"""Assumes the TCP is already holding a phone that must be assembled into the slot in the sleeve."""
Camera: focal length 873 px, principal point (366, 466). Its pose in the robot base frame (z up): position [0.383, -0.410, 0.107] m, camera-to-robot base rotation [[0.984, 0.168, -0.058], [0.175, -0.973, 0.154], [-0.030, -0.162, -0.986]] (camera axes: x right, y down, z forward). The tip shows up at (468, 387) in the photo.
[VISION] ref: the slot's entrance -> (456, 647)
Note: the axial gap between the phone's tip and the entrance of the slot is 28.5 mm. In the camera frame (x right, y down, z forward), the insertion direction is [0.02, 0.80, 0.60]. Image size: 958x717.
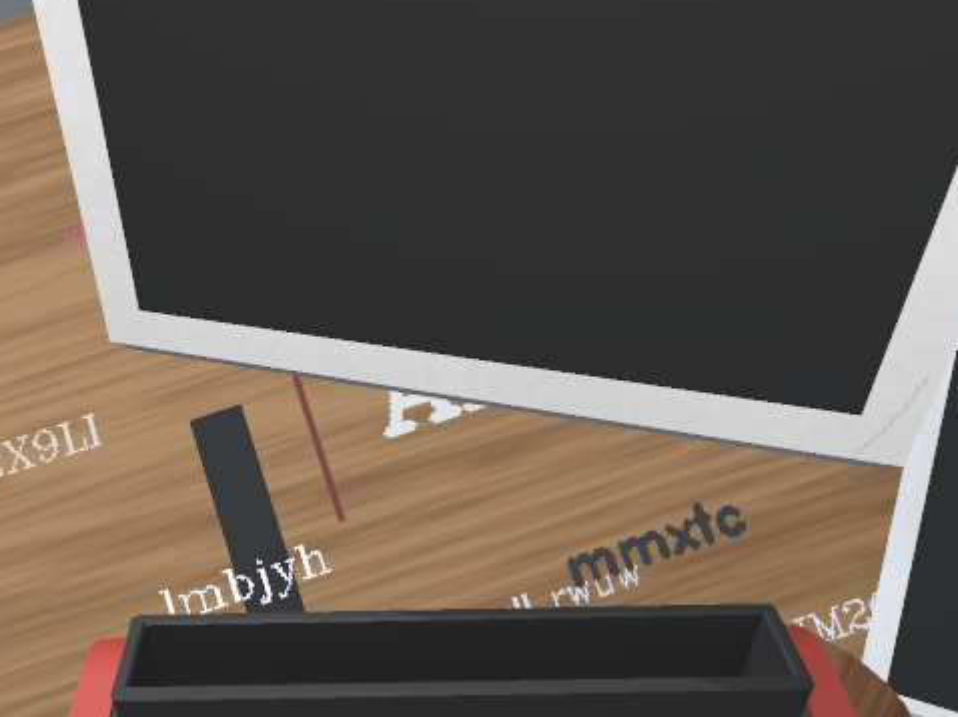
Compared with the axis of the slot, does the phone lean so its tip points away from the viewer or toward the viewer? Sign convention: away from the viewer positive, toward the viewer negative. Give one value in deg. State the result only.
+1

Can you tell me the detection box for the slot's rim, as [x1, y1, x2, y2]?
[128, 612, 795, 684]

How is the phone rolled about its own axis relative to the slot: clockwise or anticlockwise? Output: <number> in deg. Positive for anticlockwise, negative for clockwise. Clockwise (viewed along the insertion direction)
-19

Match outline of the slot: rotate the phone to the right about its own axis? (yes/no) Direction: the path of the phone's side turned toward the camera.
Yes

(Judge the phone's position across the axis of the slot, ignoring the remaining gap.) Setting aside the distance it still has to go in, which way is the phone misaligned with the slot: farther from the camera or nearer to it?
Farther

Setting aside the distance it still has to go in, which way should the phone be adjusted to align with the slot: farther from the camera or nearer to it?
Nearer

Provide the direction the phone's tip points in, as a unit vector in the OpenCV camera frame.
[0.02, 0.80, 0.60]

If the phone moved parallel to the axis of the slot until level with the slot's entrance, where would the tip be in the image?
(455, 624)

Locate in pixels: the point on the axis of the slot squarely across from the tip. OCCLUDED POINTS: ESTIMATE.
(470, 408)

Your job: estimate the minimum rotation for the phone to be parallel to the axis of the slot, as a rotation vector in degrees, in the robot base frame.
[-1, 0, 0]

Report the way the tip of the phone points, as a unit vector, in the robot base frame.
[0.12, -0.68, -0.73]

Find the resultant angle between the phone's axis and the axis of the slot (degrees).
1
